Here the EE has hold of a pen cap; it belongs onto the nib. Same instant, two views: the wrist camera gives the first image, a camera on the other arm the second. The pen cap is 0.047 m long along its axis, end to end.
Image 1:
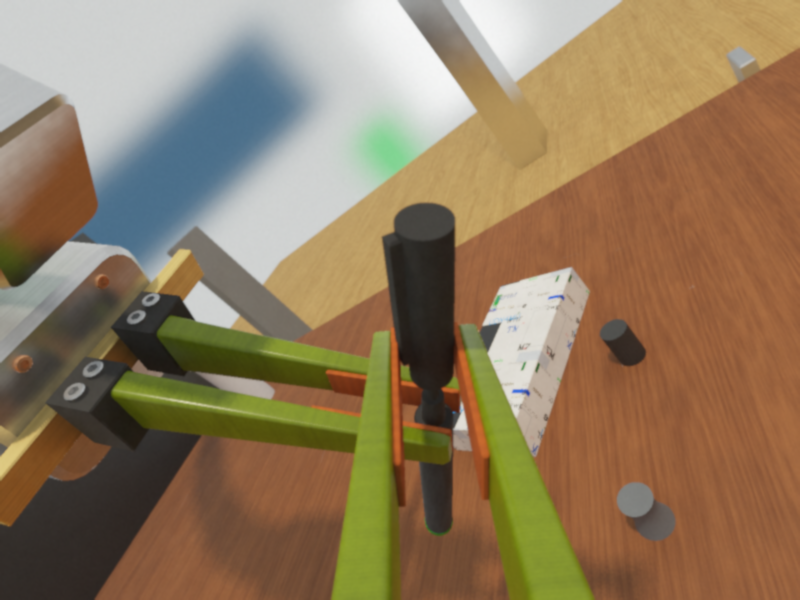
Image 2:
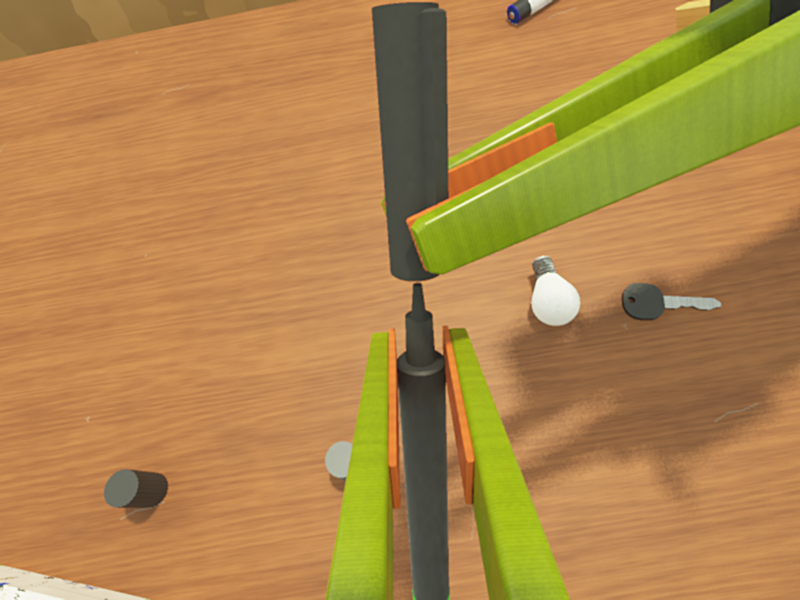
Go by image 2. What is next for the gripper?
It's lined up and straight, so guide it straight on.
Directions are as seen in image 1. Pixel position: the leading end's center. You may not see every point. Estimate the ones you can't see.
(431, 372)
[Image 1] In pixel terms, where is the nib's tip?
(431, 379)
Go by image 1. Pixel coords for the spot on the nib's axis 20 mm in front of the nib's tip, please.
(429, 328)
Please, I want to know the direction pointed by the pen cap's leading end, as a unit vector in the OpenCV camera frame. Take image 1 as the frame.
[0.07, 0.69, 0.72]
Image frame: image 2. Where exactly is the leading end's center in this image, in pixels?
(416, 271)
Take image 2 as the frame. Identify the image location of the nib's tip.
(417, 284)
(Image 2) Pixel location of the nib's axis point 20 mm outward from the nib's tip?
(413, 189)
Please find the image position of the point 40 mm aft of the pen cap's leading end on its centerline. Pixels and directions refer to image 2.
(407, 53)
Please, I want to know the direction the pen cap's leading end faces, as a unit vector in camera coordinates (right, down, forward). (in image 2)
[0.05, 0.90, 0.44]
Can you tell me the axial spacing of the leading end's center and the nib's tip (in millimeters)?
3.0 mm
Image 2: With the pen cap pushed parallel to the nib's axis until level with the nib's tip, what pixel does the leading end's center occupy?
(417, 284)
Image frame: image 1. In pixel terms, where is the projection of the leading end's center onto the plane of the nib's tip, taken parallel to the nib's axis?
(431, 379)
